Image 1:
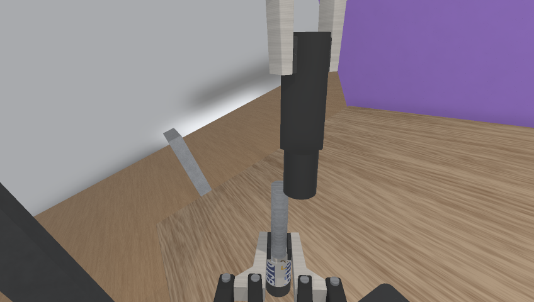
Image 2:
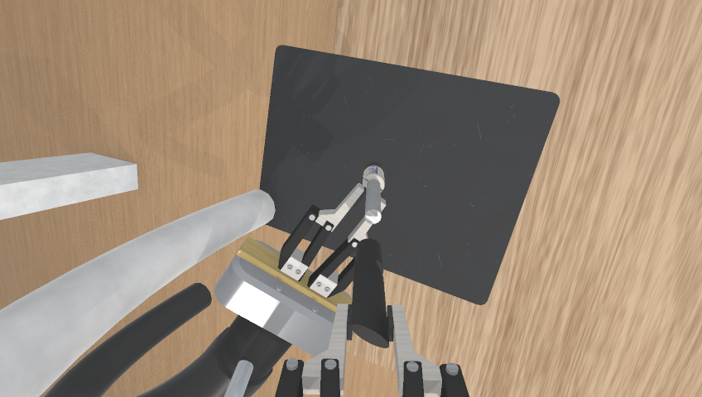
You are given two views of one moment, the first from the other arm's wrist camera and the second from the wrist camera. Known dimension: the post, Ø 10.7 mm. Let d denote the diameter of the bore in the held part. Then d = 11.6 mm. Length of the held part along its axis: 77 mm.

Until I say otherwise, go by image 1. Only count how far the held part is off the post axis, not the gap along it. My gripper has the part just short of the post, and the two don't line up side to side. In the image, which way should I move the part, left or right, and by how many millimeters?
Left, 11.1 mm

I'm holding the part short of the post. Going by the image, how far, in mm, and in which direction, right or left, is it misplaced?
11.1 mm, right

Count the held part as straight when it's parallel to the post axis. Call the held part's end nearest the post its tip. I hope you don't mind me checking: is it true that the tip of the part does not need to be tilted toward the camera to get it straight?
Yes

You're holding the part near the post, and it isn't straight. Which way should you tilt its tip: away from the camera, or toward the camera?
away

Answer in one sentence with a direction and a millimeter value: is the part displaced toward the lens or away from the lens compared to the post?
It is displaced 17.7 mm toward the lens.

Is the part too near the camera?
Yes
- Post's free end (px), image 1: [280, 185]
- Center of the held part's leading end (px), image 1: [299, 191]
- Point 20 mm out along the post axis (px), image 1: [280, 154]
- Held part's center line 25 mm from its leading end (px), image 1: [301, 146]
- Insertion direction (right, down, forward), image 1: [0.01, 0.92, 0.40]
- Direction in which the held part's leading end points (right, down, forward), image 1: [0.01, 0.94, 0.35]
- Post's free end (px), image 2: [373, 216]
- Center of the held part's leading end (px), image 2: [368, 249]
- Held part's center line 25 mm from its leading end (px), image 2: [369, 271]
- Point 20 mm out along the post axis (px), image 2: [372, 232]
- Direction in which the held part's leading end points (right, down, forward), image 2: [0.05, -0.36, 0.93]
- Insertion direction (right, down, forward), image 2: [0.07, -0.40, 0.91]
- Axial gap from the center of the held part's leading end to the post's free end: 7.5 mm
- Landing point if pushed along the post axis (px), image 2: [368, 243]
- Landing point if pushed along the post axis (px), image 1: [298, 203]
